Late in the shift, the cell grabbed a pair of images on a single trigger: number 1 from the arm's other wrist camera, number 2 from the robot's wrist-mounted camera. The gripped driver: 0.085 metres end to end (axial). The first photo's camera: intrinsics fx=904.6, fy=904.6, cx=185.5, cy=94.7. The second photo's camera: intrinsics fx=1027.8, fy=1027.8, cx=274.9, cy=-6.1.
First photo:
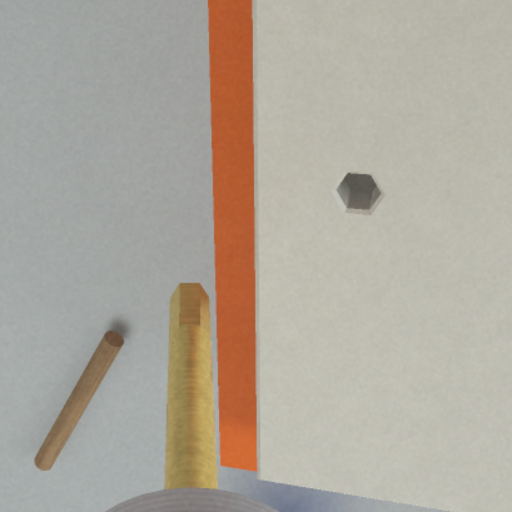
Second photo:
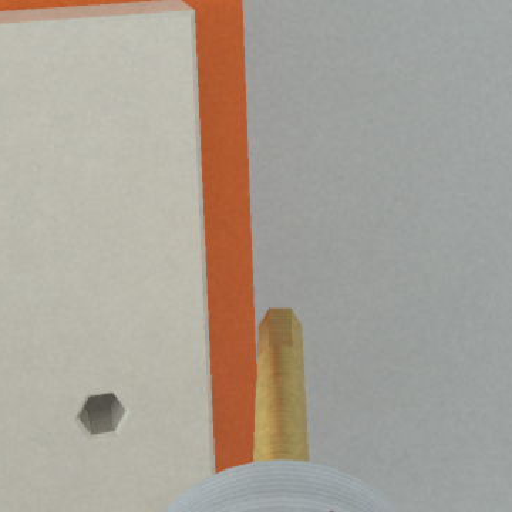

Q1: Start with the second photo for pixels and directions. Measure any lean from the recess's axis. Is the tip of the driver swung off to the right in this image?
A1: Yes.

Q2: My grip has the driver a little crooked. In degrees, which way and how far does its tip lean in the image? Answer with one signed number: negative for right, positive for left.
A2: -14°

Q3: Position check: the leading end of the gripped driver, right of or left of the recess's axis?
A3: right

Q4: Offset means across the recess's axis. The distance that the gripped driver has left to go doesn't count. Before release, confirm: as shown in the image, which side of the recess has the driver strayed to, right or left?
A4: Right

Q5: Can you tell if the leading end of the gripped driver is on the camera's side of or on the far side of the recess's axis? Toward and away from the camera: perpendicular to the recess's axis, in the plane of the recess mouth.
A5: camera's side

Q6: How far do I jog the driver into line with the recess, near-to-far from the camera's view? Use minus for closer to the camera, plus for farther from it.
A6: +6.0 mm
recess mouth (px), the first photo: [358, 193]
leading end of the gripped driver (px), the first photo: [189, 296]
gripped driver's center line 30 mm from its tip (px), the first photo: [190, 464]
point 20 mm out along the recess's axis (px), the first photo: [342, 272]
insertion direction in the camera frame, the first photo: [0.26, -0.33, 0.91]
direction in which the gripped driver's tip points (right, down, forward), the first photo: [0.00, -0.33, 0.94]
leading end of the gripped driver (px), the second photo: [280, 324]
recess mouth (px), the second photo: [102, 415]
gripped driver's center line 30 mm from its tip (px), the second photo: [281, 479]
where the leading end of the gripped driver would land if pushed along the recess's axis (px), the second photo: [261, 294]
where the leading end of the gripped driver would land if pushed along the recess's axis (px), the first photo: [205, 262]

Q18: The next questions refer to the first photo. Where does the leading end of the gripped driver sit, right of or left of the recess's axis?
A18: left

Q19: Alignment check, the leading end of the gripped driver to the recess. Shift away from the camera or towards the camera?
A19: towards

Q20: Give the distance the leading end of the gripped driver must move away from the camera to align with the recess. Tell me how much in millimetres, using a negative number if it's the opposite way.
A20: -17.8
